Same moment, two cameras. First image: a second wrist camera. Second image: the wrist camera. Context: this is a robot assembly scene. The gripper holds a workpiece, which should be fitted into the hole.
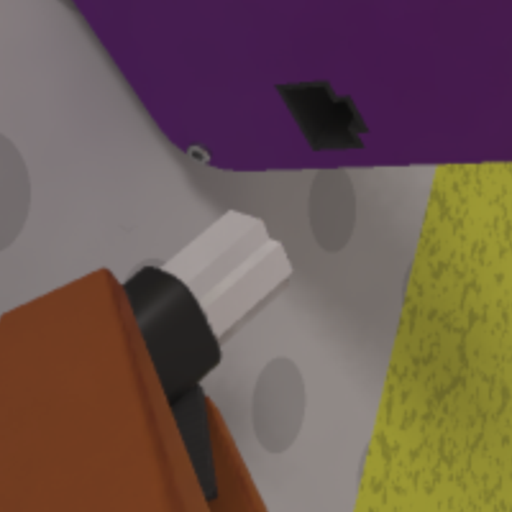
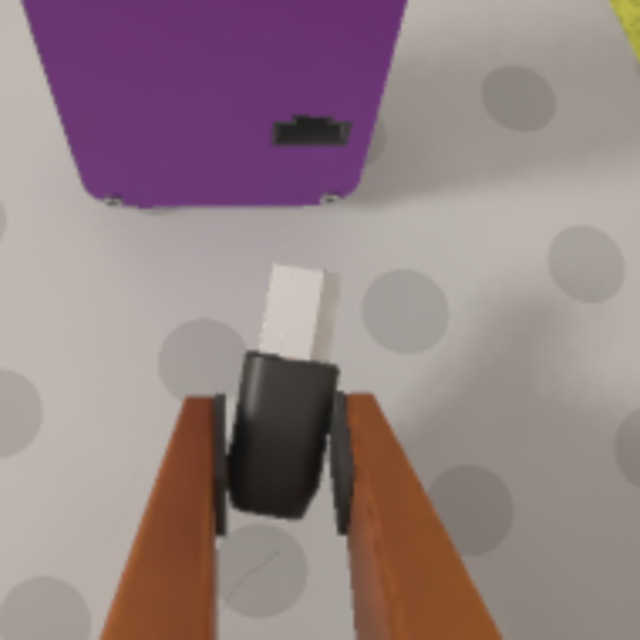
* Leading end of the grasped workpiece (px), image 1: (261, 246)
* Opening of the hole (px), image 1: (320, 116)
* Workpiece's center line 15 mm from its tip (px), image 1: (184, 313)
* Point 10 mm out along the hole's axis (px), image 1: (296, 164)
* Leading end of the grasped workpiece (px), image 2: (307, 269)
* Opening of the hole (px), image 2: (310, 134)
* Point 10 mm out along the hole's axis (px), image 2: (312, 183)
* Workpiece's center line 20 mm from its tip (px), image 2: (288, 386)
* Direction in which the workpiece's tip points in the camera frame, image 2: [0.16, -0.99, 0.01]
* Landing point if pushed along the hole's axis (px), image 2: (301, 127)
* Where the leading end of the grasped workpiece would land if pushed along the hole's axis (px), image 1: (330, 106)
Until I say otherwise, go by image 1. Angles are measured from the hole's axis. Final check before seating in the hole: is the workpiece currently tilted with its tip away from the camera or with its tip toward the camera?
It is tilted with its tip 5° toward the camera.
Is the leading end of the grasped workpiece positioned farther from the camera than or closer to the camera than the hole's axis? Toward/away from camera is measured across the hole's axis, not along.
Closer
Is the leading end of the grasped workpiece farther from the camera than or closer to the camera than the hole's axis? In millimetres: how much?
3.1 mm closer
